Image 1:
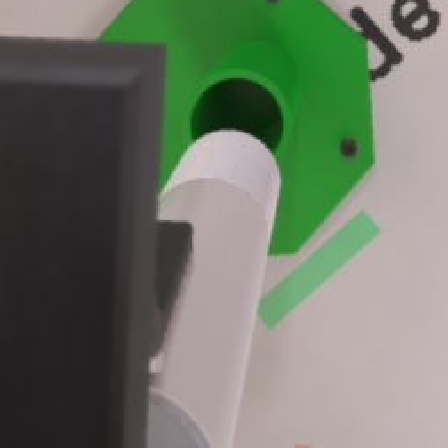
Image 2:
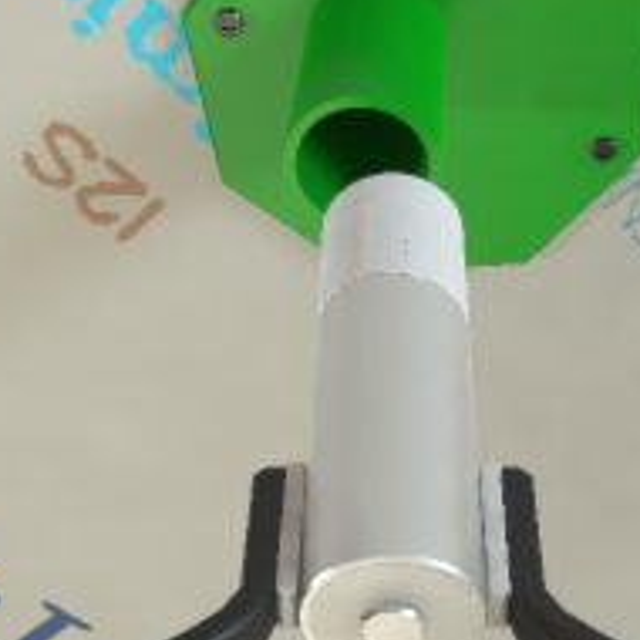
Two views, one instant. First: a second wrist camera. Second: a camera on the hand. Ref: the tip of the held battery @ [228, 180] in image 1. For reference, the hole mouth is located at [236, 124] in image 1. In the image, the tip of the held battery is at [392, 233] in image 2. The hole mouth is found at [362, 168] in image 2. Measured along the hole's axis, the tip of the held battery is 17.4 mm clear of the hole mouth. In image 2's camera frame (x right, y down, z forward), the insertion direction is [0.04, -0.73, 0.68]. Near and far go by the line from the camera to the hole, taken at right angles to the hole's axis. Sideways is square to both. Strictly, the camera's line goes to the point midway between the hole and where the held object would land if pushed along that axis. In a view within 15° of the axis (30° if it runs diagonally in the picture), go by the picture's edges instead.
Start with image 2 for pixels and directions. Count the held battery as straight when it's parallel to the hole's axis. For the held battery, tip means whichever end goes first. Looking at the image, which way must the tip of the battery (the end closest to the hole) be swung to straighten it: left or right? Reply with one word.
right

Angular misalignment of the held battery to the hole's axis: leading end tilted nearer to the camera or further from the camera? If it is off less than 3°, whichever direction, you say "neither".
neither

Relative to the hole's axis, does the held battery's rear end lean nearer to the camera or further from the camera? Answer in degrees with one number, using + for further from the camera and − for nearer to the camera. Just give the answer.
-0.7

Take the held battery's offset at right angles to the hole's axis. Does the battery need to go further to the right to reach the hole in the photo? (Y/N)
N

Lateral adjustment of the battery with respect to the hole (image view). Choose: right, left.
Left

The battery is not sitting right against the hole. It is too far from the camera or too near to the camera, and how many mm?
Too near to the camera, by 1.8 mm.

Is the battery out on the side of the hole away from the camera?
No
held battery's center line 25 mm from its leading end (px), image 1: [201, 251]
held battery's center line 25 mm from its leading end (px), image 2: [392, 355]
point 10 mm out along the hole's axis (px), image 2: [357, 208]
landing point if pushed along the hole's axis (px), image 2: [397, 161]
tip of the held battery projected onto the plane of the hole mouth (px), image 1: [241, 150]
